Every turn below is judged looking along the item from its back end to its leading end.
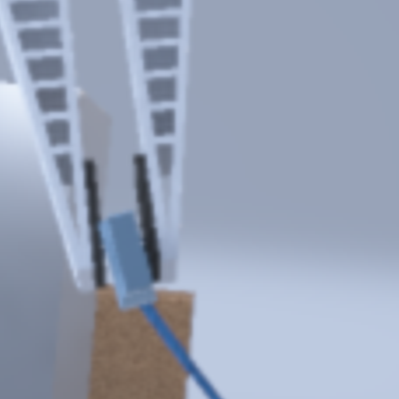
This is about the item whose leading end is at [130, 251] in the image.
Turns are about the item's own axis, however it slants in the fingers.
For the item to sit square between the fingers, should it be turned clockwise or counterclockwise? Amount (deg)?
counterclockwise, 9 deg

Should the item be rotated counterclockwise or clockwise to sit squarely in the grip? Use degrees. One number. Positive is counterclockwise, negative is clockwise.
9
